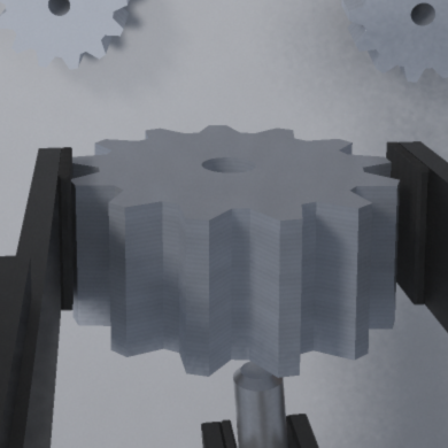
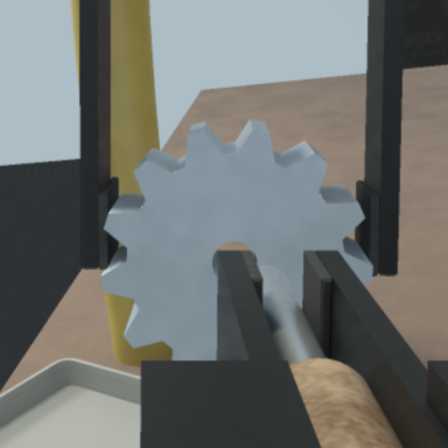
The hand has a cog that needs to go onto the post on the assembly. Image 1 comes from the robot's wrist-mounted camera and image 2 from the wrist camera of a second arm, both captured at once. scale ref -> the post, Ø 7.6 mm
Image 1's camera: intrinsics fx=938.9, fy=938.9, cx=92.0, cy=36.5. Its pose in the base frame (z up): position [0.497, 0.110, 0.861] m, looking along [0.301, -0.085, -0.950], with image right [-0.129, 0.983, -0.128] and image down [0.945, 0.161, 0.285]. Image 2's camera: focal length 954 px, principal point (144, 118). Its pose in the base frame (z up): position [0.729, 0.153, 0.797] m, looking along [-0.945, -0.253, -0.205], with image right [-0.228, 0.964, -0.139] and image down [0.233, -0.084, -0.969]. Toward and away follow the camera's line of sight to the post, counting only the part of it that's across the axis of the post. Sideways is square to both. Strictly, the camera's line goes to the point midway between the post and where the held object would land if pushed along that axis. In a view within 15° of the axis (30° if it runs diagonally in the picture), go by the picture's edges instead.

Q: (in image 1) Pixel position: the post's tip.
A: (257, 369)
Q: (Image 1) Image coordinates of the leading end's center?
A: (228, 297)
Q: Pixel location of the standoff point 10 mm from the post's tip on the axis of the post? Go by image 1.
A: (252, 309)
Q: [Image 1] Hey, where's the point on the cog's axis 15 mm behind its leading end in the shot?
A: (228, 200)
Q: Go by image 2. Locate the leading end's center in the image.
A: (234, 263)
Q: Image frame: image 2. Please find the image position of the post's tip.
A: (264, 285)
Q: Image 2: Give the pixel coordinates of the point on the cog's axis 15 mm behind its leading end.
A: (234, 244)
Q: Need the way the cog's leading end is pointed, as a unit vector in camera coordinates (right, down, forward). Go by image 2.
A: [-0.08, 0.08, -0.99]
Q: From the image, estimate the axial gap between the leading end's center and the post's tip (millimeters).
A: 12.4
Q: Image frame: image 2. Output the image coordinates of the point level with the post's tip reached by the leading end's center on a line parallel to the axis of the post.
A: (242, 285)
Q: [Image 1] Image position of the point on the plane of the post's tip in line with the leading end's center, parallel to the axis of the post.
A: (234, 372)
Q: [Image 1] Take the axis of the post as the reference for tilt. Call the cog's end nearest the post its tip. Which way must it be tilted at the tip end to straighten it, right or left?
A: right
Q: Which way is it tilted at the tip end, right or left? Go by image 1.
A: left
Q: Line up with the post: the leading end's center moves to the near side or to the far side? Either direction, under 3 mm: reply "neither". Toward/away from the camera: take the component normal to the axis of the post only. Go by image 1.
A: neither
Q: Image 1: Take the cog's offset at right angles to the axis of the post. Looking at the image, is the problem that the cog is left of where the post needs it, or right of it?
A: It's left of it.
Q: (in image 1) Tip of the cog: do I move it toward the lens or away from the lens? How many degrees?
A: Away from the lens, 3°
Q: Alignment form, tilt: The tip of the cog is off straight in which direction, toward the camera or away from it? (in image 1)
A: The tip is off straight by 3° toward the camera.
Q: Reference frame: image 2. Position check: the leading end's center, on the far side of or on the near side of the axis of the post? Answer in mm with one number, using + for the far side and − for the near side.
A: -1.4
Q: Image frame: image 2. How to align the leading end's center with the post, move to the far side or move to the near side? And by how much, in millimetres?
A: 1.4 mm to the far side
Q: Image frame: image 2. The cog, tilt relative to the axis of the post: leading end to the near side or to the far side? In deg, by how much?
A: 4° to the near side
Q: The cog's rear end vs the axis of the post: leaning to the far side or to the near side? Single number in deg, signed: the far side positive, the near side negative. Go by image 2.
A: +4
